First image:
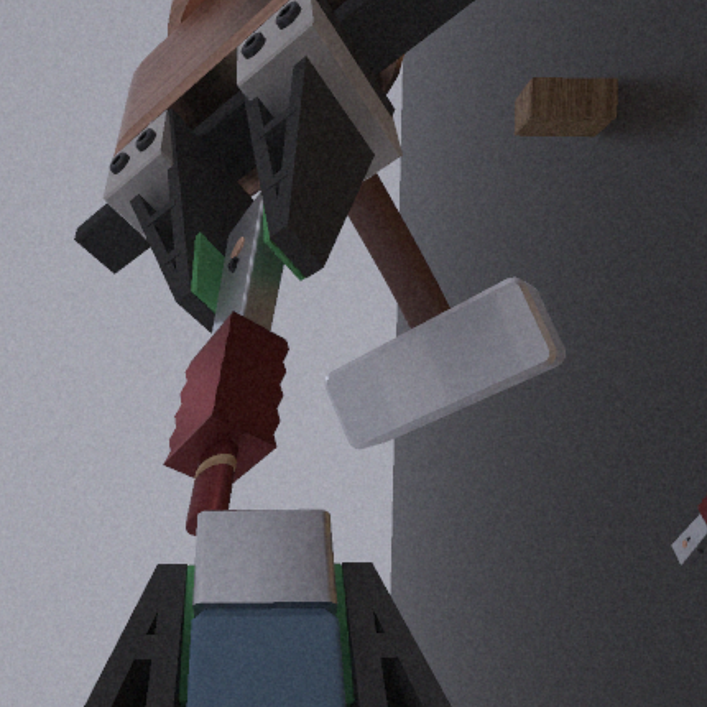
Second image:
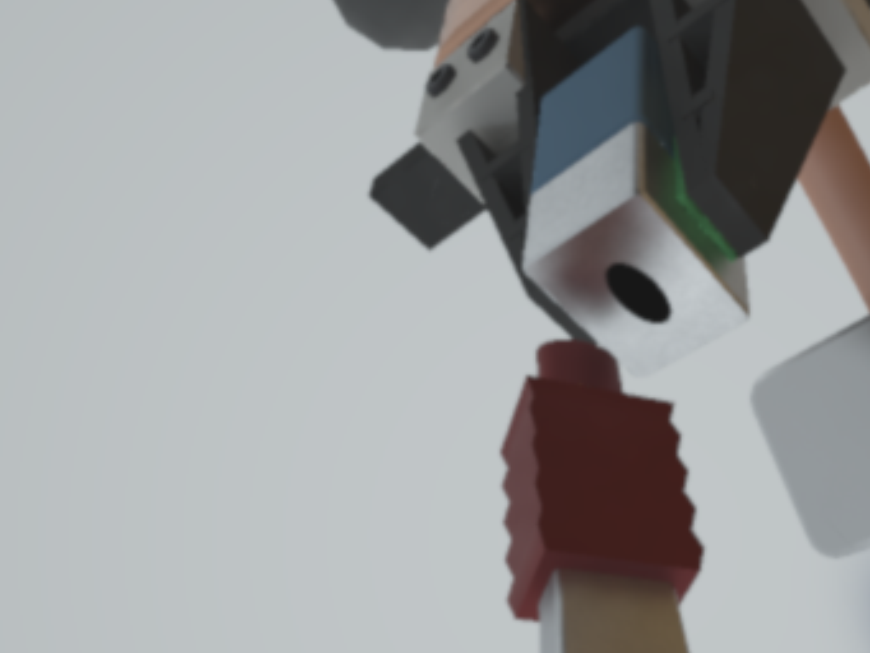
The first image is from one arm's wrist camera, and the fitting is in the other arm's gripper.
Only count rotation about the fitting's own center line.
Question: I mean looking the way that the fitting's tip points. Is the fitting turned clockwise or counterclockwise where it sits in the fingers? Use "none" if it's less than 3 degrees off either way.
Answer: Clockwise
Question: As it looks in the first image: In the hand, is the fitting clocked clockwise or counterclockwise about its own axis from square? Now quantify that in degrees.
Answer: Counterclockwise, 19 degrees
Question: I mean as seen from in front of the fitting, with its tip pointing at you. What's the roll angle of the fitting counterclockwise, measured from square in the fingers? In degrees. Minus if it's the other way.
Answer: +19
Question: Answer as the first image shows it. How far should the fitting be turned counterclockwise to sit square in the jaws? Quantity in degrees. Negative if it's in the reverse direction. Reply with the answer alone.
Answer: -19
